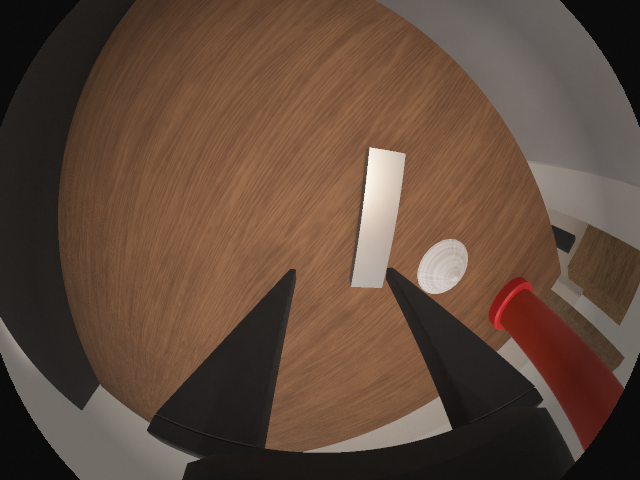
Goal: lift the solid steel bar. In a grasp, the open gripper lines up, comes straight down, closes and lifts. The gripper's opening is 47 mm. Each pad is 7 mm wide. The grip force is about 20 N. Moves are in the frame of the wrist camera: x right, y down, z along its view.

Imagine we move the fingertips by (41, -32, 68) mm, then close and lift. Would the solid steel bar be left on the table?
Yes

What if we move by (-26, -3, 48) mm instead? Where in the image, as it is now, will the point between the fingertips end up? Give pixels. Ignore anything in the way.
(300, 260)

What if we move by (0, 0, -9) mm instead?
(344, 277)
